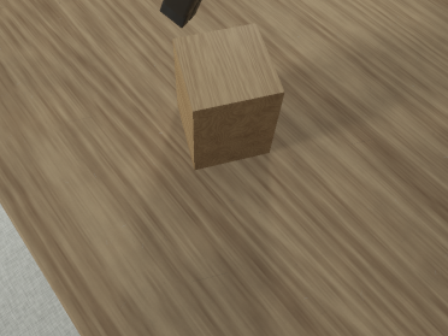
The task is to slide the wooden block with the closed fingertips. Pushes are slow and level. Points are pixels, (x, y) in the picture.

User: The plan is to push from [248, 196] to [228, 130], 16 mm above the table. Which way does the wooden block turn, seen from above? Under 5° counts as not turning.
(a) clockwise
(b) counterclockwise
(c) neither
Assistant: c
